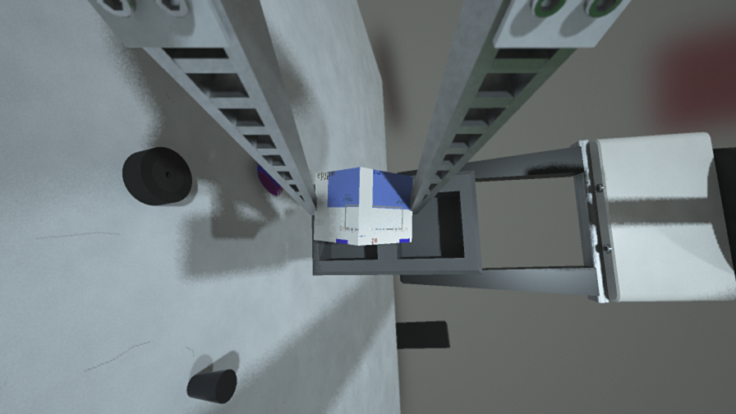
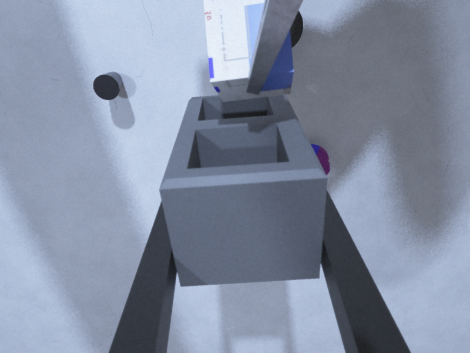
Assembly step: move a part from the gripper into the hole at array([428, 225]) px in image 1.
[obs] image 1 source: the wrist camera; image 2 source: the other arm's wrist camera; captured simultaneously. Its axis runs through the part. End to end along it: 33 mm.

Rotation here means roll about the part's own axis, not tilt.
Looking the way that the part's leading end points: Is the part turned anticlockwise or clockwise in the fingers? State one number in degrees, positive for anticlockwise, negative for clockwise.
-3
